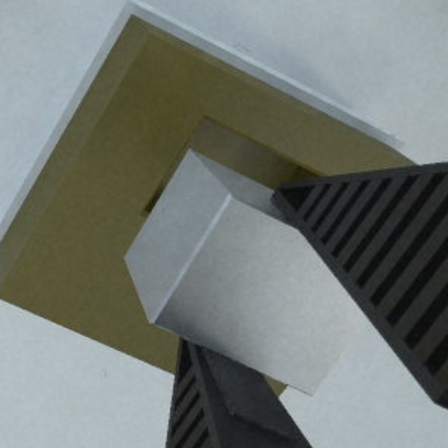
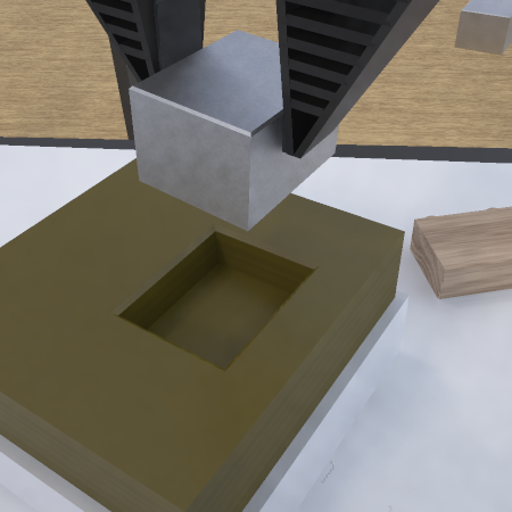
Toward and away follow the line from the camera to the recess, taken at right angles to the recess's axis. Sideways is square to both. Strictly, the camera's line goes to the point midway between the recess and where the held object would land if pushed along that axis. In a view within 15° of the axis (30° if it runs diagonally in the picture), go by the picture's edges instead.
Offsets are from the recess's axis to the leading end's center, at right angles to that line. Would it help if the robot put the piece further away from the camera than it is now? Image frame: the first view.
Yes
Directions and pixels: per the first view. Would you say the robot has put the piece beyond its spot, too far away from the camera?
No
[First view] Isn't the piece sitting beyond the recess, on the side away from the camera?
No
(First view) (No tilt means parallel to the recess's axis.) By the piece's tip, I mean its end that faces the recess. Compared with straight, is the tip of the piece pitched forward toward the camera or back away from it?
The tip is pitched back away from the camera.
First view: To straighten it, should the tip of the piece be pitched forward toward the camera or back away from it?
The tip should be pitched forward toward the camera.
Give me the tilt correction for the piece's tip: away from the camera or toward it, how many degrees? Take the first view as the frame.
Toward the camera, 2.6°
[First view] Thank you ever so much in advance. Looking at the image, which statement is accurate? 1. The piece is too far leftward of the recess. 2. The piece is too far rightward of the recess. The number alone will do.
1
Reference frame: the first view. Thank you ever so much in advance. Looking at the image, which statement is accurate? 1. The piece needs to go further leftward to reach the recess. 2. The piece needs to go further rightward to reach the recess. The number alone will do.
2
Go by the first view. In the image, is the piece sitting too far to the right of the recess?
No
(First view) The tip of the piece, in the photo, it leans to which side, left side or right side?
left
